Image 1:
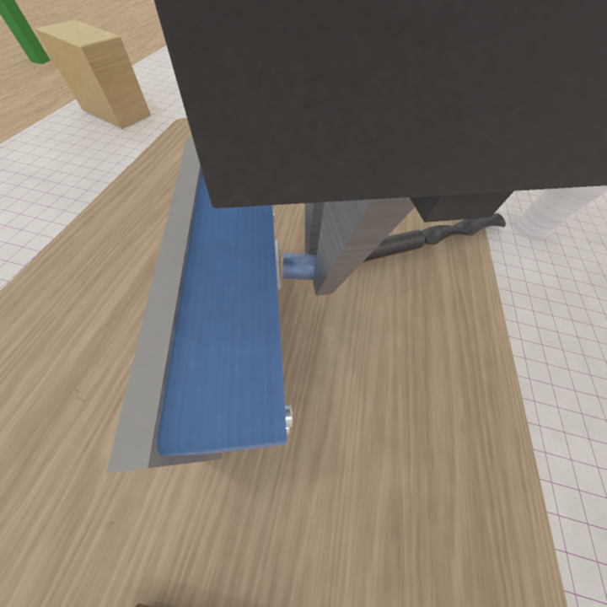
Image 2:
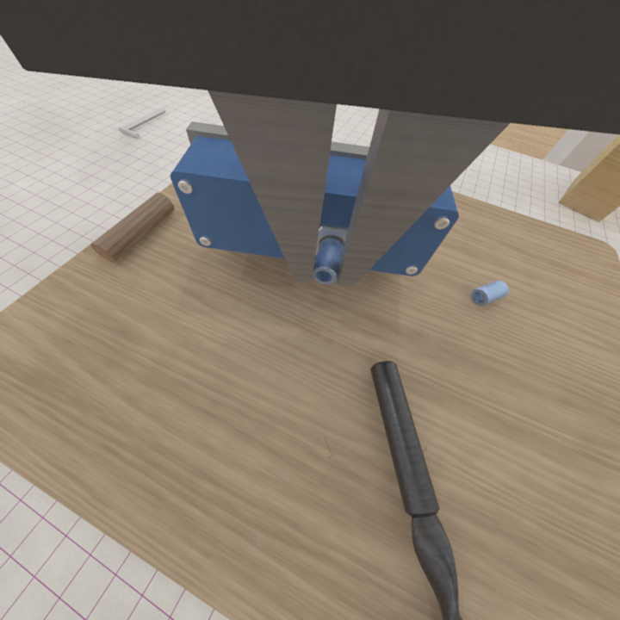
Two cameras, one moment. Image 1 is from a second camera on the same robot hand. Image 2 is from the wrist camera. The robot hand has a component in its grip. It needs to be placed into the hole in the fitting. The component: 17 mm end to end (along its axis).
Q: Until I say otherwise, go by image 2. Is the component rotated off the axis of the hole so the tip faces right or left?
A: right

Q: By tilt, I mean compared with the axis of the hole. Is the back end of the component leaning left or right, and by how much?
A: Left, 7°
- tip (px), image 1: (283,266)
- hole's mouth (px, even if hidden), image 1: (279,266)
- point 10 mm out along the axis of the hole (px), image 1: (303,265)
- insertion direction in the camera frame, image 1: [-0.99, 0.05, -0.11]
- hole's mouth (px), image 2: (331,245)
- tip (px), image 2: (331,247)
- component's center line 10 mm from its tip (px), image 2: (327,264)
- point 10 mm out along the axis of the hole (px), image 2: (330,262)
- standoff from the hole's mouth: 1.6 mm
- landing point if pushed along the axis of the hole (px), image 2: (331,245)
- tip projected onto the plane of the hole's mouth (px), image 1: (279,266)
